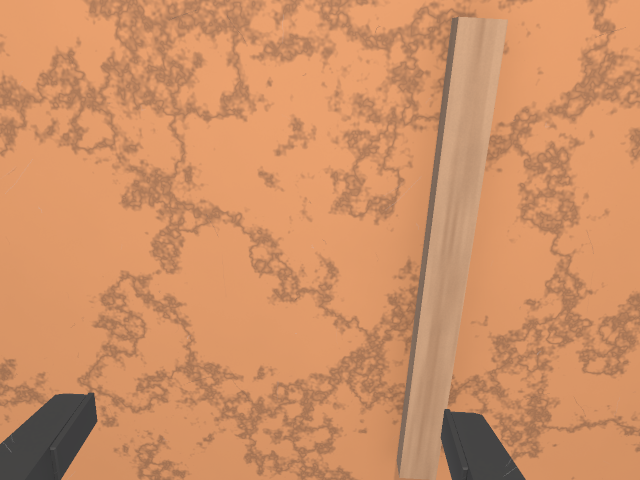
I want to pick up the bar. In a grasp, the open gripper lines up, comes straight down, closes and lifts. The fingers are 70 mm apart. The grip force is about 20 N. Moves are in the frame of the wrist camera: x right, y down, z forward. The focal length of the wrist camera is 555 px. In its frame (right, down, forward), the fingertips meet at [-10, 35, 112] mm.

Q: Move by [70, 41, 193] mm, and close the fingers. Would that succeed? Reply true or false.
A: true
